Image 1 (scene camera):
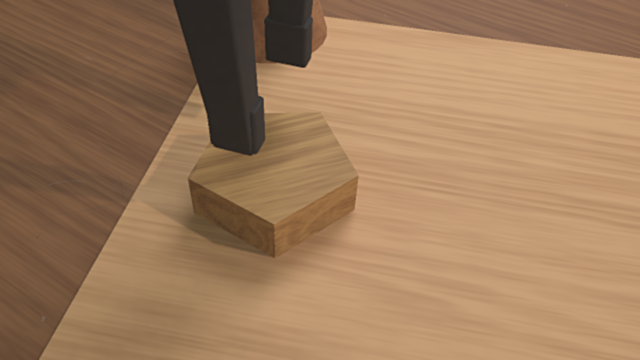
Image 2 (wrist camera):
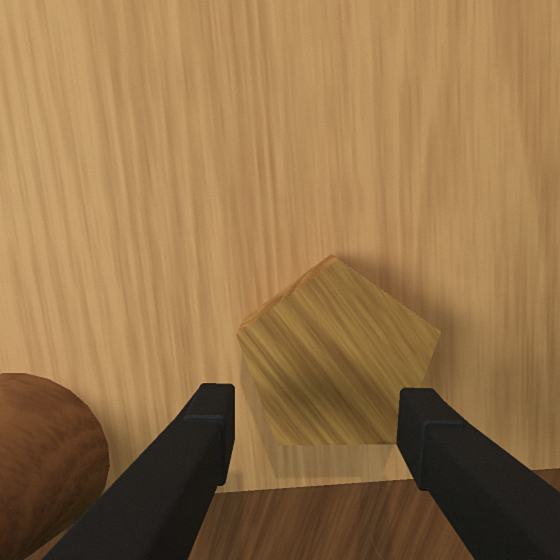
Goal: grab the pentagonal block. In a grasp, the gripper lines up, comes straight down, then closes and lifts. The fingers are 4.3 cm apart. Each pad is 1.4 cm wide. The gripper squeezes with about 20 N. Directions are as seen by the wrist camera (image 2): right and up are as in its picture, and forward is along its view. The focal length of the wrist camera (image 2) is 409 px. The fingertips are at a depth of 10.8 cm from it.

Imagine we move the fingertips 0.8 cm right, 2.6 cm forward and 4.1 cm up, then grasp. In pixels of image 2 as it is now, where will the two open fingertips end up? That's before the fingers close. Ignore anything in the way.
(267, 263) and (398, 266)

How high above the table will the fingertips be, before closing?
0.9 cm

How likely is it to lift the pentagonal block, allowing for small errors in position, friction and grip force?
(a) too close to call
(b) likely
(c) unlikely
c

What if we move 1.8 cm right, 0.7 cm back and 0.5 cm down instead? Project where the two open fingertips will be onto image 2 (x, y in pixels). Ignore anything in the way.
(304, 441) and (478, 445)

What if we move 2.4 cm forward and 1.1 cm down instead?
(243, 424) and (376, 427)
